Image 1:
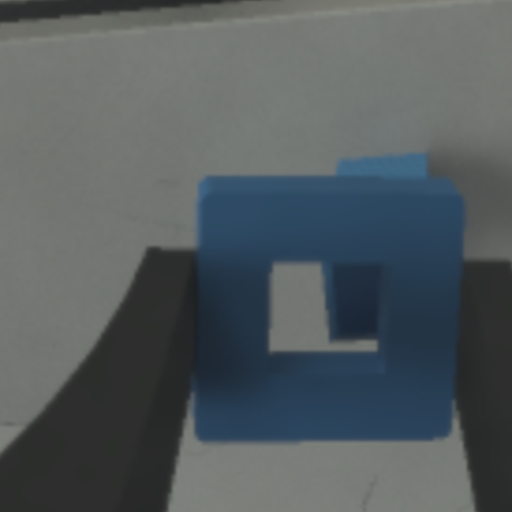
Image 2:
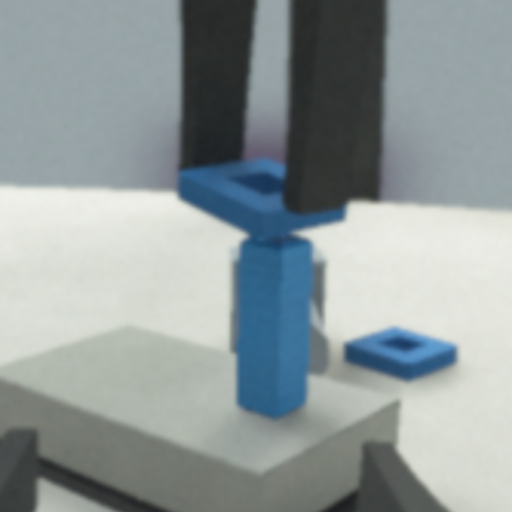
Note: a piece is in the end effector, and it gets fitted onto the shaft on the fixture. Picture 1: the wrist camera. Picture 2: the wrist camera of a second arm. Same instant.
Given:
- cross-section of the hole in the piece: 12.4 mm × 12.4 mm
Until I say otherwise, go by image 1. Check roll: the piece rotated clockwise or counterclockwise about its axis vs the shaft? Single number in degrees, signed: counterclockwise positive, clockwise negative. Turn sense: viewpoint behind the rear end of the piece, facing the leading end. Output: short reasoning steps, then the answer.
Across its leading end, its midline runs from (194, 298) to (448, 297)
Matched to the shaft, that would run from (195, 315) to (447, 280)
So it's rolled about 8° clockwise
=> -8
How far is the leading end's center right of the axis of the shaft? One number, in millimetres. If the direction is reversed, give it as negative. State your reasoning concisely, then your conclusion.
Leading end at (322, 298), shaft at (375, 292)
Gap along the axis ≈ 4.9 mm
Pushed straight on, it lands at (325, 283)
Its miss has a component of 51.2 px left
Scale that way ≈ 9.03 px/mm
Offset = 51.2 / 9.03 = 5.7 mm
=> -5.7
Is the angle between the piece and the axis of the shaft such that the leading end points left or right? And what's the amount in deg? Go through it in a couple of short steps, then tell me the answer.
Leading end at (322, 298)
10 mm back along its center line: (333, 332)
If it were straight, that would be at (315, 329)
The difference has a component of 17.8 px right
At about 9.76 px/mm, that's 17.8 / 9.76 = 1.8 mm
Its rear end leans asin(1.8 / 10) = 10° that way, so its leading end points left
=> left, 10°
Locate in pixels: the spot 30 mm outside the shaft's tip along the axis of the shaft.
(363, 394)
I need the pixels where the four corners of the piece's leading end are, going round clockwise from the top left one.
(197, 174), (455, 176), (441, 415), (192, 418)
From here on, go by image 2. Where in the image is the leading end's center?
(261, 210)
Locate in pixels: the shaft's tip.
(276, 236)
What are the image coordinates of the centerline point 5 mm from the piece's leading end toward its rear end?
(264, 189)
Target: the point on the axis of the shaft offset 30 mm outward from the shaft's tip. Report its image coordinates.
(279, 99)
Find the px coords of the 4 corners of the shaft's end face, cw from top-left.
(246, 236), (272, 230), (306, 236), (281, 243)
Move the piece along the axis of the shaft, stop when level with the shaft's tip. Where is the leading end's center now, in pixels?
(260, 231)
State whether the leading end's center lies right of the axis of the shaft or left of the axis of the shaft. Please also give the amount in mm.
left, 3.5 mm
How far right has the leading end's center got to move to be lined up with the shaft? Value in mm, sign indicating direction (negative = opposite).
3.5
